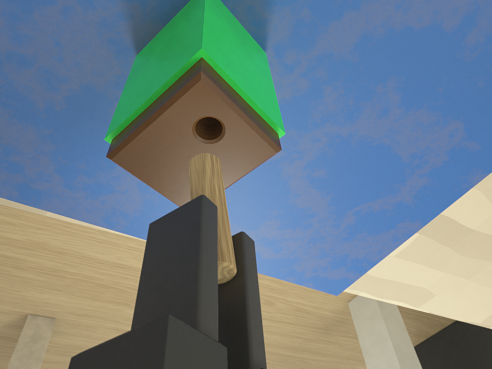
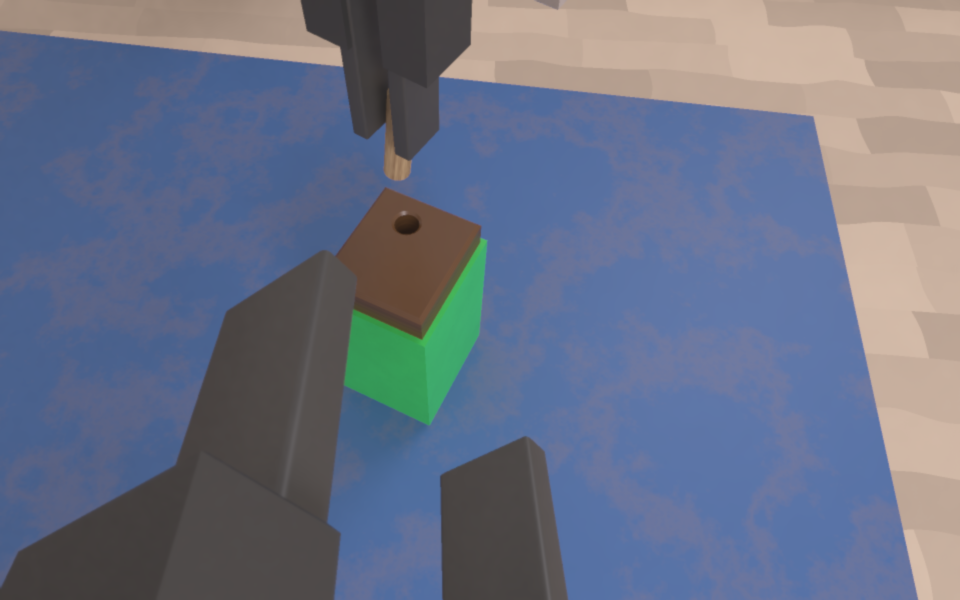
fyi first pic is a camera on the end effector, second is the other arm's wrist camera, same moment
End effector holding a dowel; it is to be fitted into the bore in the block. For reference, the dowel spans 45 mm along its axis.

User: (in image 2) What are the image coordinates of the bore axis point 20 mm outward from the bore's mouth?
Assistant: (404, 194)

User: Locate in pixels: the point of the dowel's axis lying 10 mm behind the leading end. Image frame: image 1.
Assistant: (206, 184)

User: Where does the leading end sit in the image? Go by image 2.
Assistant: (397, 171)

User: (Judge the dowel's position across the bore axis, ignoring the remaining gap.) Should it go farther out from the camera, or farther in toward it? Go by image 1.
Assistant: Farther out from the camera, 5.5 mm.

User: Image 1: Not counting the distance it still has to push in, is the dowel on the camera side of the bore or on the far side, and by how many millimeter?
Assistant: On the camera side, 5.5 mm.

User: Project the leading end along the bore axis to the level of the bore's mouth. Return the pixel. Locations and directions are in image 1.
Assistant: (206, 119)

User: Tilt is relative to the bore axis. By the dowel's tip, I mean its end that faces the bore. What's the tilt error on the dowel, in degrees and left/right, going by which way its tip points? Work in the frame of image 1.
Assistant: 5° left

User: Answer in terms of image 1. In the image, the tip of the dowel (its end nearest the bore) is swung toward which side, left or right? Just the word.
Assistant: left

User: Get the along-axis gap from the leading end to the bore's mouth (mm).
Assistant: 29.9

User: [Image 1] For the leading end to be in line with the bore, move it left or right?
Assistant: right

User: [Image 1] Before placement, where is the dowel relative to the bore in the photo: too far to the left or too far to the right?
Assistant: It's too far to the left.

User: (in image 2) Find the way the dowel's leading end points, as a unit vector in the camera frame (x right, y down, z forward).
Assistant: [-0.15, 0.48, 0.87]

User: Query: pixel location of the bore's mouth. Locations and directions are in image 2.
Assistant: (406, 222)

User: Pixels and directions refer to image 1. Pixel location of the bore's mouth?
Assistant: (208, 130)

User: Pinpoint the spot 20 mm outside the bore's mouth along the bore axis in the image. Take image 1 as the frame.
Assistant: (208, 159)

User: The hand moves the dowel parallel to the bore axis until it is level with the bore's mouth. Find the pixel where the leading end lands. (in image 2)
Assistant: (401, 214)

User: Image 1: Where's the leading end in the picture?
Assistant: (204, 164)

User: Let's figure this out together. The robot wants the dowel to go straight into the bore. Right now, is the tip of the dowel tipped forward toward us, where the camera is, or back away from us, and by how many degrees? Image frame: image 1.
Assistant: Forward toward us, 4 degrees.

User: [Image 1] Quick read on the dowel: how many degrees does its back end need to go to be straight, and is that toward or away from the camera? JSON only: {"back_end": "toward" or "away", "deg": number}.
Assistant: {"back_end": "toward", "deg": 4}

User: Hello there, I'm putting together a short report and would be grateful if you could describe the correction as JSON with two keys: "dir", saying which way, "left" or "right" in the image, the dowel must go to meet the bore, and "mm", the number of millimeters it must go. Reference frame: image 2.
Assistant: {"dir": "right", "mm": 2.3}

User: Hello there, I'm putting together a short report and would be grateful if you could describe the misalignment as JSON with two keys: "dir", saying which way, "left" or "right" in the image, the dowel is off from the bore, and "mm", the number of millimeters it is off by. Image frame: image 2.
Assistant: {"dir": "left", "mm": 2.3}
